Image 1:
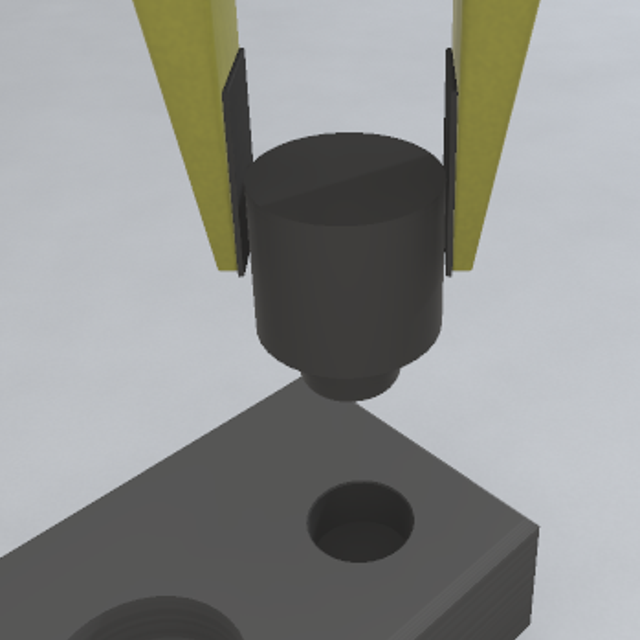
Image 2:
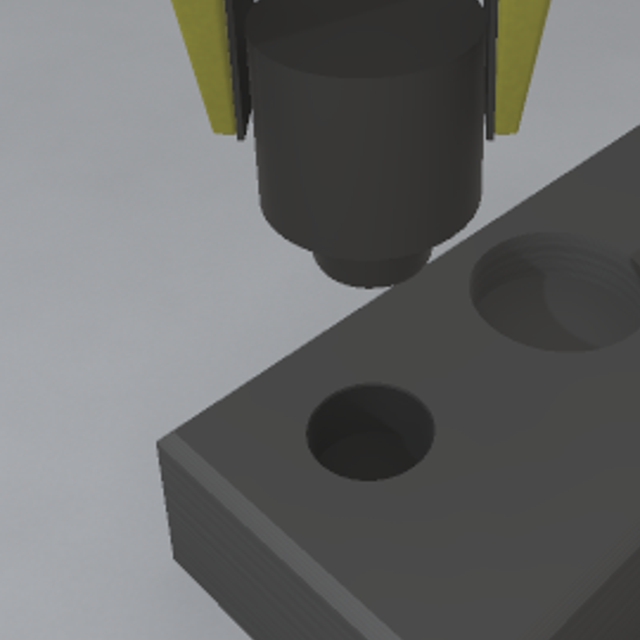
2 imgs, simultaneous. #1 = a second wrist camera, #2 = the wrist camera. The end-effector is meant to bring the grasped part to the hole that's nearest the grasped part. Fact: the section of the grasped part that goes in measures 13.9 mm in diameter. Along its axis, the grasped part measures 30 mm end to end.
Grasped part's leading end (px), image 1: (350, 370)
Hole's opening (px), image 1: (360, 519)
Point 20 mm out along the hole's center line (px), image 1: (358, 418)
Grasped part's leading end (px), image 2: (372, 251)
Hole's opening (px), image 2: (370, 429)
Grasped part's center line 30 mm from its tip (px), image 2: (366, 22)
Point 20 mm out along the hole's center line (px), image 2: (366, 308)
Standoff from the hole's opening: 29 mm
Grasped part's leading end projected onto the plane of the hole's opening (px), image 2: (377, 429)
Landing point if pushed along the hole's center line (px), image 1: (354, 519)

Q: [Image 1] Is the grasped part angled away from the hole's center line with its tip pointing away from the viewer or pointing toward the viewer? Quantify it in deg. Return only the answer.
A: 0.0°

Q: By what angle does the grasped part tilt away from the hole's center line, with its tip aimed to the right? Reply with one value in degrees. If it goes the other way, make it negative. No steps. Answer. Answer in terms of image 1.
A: 0.0
